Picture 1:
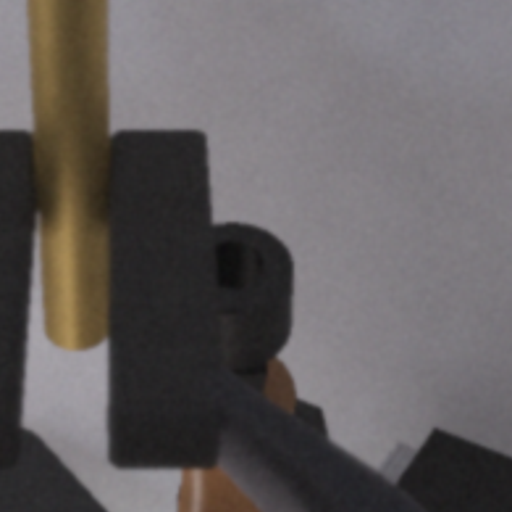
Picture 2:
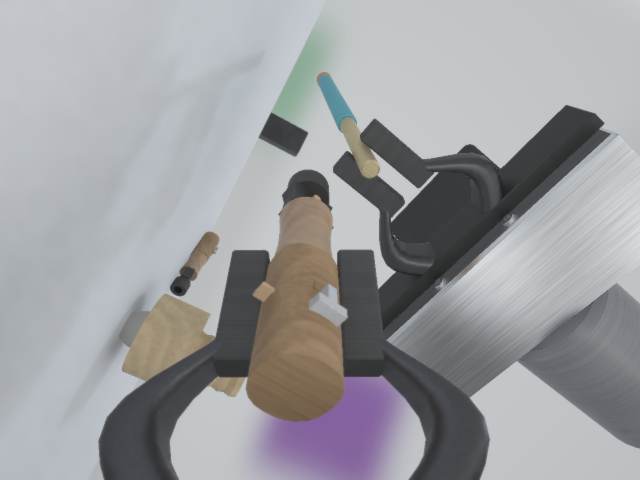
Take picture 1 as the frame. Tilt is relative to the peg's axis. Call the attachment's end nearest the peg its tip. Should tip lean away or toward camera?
away

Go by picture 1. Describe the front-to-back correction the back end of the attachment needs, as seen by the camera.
Leaning toward the camera

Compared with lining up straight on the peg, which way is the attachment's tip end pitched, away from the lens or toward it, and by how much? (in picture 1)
Toward the lens, 5°

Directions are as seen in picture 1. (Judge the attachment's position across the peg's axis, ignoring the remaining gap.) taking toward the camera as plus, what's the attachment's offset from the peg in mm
-14.5 mm

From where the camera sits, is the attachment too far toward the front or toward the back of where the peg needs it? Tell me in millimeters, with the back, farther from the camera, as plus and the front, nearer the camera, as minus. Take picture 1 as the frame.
+14.5 mm

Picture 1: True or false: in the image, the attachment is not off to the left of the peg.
True

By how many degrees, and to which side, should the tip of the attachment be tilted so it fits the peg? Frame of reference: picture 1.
3° to the right

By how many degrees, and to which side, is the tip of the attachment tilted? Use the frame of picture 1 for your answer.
3° to the left
